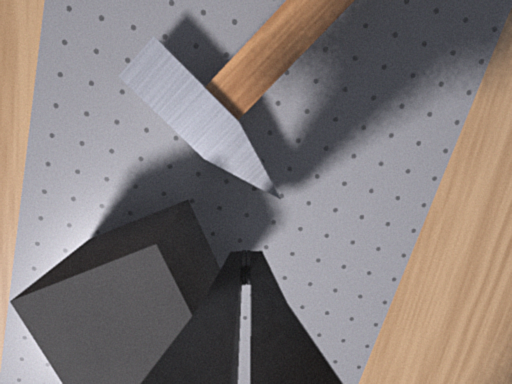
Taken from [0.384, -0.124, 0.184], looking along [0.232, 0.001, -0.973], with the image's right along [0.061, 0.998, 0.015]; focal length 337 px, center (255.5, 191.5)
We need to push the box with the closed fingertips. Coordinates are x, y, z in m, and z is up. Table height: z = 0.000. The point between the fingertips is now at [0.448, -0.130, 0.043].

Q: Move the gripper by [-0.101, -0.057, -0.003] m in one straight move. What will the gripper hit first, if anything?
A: Nothing

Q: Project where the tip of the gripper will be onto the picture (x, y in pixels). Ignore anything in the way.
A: [82, 25]

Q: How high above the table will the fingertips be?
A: 0.040 m

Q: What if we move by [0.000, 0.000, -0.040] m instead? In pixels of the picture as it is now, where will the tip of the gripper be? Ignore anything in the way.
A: [247, 229]

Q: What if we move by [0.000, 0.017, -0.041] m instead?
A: [276, 227]

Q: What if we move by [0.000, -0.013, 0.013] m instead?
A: [213, 275]

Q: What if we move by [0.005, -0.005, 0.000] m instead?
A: [237, 270]
